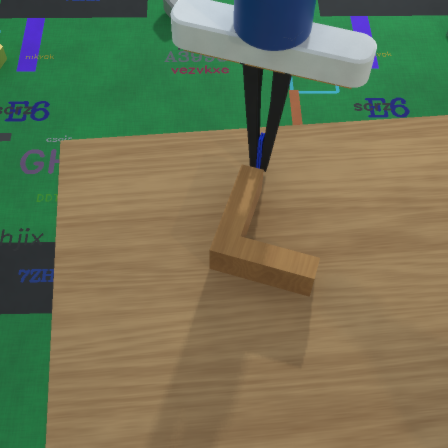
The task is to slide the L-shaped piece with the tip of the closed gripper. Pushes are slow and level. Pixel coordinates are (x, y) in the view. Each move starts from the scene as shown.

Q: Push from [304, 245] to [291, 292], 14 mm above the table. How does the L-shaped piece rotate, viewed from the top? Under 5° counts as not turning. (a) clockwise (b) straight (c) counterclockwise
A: a

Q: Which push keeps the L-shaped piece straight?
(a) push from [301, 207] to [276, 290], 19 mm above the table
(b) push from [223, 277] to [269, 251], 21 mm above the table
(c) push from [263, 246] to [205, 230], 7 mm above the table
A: (c)

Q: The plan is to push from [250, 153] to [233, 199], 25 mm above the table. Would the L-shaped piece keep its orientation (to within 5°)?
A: No

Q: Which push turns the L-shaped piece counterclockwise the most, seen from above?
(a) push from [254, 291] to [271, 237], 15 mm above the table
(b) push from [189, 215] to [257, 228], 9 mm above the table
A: (a)

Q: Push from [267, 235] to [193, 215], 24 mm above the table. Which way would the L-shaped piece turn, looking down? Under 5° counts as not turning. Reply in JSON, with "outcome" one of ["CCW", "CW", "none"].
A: {"outcome": "none"}

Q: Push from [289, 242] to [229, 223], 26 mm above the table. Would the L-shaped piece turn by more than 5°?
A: No

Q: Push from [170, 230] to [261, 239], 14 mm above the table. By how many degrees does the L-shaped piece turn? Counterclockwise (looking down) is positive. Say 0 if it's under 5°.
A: 0

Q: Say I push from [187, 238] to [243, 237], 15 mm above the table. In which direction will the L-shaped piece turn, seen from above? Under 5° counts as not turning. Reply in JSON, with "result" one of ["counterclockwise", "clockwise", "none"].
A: {"result": "none"}

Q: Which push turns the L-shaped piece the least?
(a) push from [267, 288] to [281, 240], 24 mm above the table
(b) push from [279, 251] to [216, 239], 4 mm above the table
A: (b)
